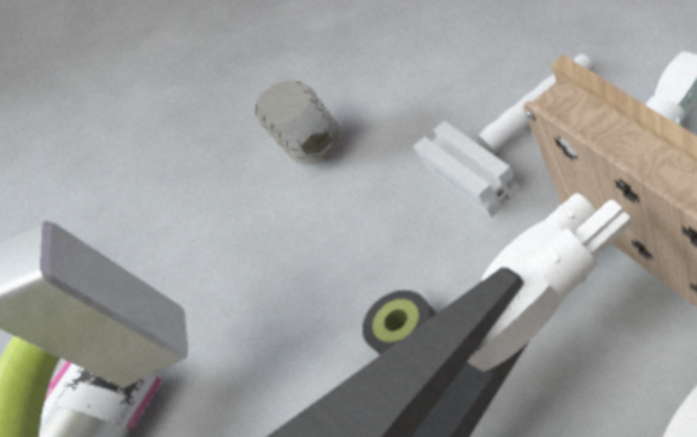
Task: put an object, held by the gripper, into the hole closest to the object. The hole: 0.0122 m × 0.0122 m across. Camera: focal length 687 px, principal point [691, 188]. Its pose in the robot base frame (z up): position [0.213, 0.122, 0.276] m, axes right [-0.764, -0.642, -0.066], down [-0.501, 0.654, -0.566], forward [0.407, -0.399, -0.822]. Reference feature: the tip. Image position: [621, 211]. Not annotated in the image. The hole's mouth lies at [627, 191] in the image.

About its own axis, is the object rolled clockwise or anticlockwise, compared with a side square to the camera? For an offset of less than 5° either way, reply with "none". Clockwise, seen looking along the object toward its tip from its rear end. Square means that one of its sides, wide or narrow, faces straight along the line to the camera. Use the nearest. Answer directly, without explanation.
anticlockwise
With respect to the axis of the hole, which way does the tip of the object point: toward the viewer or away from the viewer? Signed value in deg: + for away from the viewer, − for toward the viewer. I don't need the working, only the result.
-11
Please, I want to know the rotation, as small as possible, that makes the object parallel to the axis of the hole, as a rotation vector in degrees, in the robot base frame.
[8, 0, 7]
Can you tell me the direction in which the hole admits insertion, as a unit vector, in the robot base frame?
[0.00, -1.00, 0.00]
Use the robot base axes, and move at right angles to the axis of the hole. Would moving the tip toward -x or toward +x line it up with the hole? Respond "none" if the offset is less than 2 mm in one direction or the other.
+x
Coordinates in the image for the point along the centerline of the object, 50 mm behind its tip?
[512, 310]
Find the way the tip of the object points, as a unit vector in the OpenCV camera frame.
[0.72, -0.66, 0.22]
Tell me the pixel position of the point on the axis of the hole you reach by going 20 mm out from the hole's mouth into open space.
[588, 229]
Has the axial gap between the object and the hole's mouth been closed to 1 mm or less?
no
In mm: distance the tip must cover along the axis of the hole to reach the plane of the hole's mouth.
7 mm
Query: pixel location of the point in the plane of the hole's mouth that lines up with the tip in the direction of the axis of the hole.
[635, 197]
